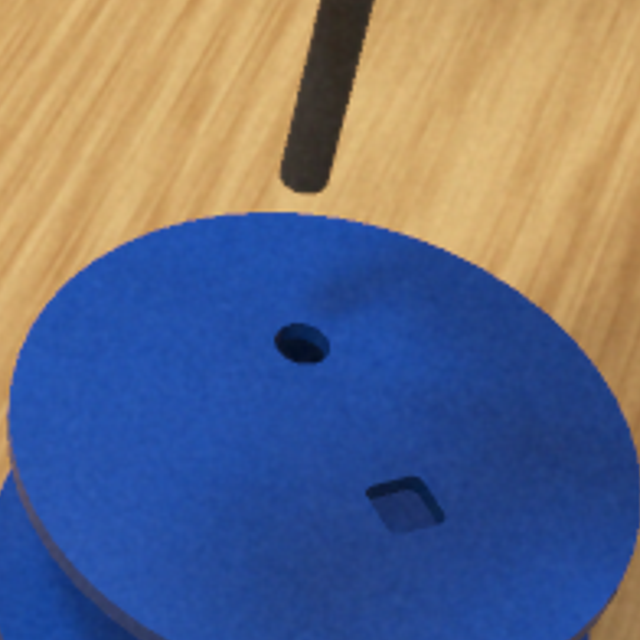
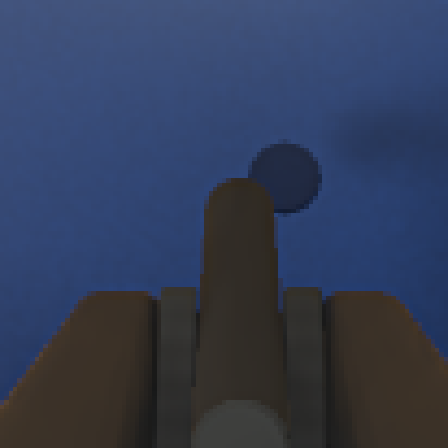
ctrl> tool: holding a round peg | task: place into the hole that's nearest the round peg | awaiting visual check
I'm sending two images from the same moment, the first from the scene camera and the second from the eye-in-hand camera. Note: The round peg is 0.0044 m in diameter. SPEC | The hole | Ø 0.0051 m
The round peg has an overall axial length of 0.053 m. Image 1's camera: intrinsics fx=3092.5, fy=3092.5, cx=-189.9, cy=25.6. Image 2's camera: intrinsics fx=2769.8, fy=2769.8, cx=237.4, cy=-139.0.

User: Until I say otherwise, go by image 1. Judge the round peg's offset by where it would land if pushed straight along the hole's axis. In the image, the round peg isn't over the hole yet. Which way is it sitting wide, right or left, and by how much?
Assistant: Left, 3 mm
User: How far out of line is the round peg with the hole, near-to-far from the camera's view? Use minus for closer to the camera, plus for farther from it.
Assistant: -1 mm
